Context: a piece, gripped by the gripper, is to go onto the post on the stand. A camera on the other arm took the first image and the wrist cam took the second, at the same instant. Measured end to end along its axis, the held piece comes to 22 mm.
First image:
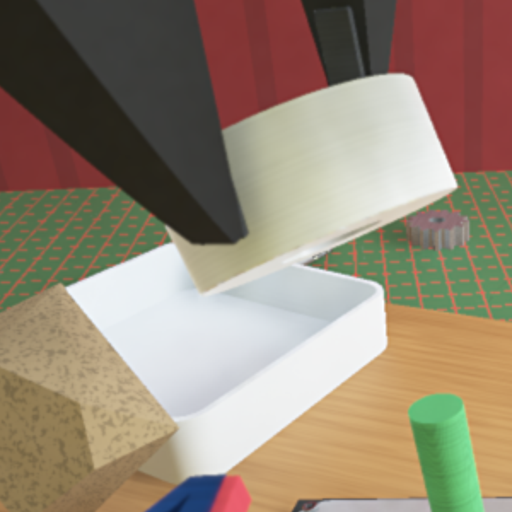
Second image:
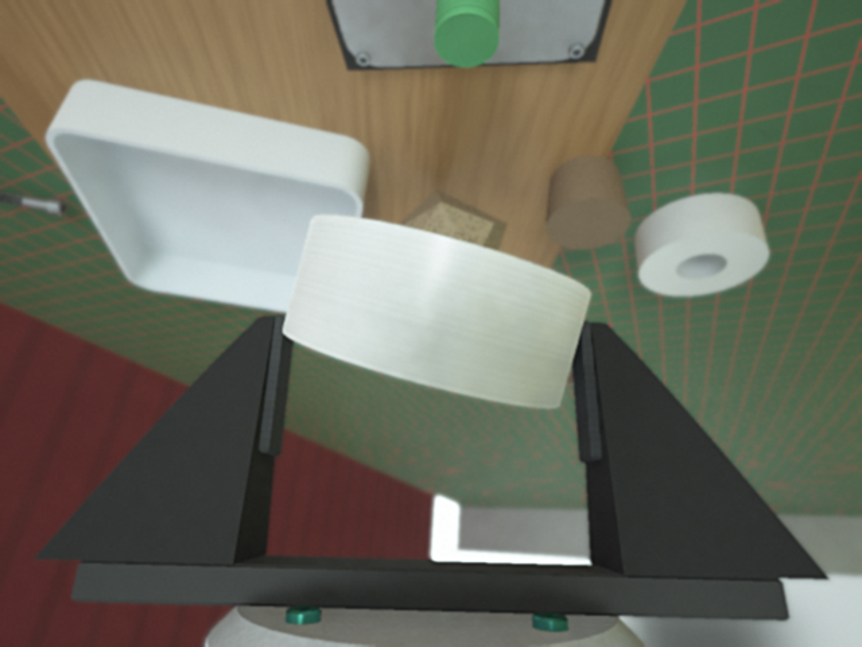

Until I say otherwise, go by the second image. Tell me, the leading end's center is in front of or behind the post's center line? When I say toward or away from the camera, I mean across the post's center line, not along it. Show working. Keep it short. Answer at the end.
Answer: The second image: leading end at [449, 259], post at [466, 41]
The first image: leading end at [331, 242], post at [435, 407]
Let g be the gap along the axis, d the offset away from the second image's camera, and s the offset to the right in the second image
s ≈ -1.1 mm
In the second image it looks 38.1 mm out along the axis: 0.68 g + 0.73 d + 0.01 s = 38.1
In the first image it looks -13.7 mm across the axis (right is positive): -0.92 d - 0.39 s = -13.7
Solving: g = 39.6 mm, d = 15.4 mm
So: behind
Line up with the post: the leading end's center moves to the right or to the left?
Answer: right
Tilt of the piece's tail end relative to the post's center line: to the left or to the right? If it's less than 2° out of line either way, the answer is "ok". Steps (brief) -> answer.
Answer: Leading end at [449, 259]
20 mm back along its center line: [423, 355]
If it were straight, that would be at [444, 355]
The difference has a component of 22.0 px to the left
At about 5.11 px/mm, that's 22.0 / 5.11 = 4.3 mm
Its tail end leans asin(4.3 / 20) = 12° that way, so its leading end points to the right
So: left
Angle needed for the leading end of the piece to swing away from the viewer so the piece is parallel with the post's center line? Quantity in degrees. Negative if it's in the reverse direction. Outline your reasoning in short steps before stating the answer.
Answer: If it were straight, the piece would be seen about 65° from end-on
It's seen about 84° from end-on
Its tail end leans 84 - 65 = 19° away from the viewer, so its leading end points toward the viewer
So: 19
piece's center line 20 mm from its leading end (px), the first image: [288, 147]
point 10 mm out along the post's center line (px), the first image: [427, 368]
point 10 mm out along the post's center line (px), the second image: [464, 83]
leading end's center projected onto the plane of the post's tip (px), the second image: [458, 99]
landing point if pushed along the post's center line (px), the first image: [373, 404]
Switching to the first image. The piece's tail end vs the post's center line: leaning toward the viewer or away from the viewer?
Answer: away
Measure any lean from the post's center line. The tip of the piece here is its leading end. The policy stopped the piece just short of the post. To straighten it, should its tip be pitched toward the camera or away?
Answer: Its tip should be pitched away from the camera.
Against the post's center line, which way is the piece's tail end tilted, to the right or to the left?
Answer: left
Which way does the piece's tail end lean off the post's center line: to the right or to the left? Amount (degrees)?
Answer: left, 11°
